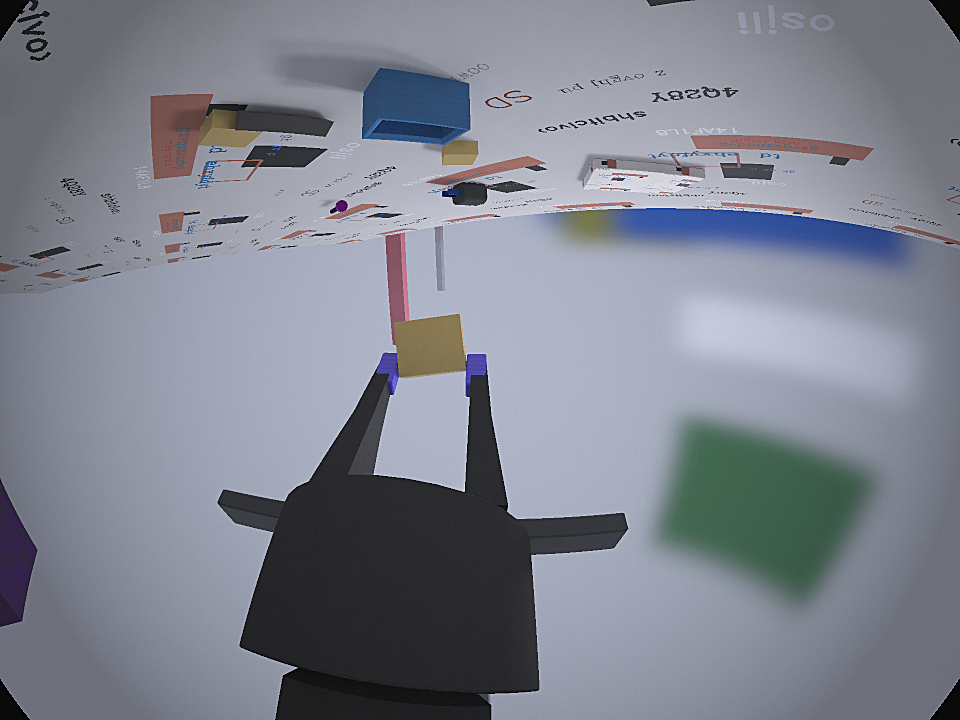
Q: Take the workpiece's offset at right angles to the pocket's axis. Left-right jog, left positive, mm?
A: 3 mm

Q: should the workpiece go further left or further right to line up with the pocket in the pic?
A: further left

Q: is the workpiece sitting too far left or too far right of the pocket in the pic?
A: too far right

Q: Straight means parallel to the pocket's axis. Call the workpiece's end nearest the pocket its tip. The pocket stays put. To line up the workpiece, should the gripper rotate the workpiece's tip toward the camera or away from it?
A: Rotate the tip 21° toward the camera.

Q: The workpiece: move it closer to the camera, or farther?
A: Farther

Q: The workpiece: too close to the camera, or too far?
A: Too close

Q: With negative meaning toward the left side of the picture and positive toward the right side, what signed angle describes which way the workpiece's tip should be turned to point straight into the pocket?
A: +2°

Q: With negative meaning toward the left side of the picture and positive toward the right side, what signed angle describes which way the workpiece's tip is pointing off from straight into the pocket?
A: -2°
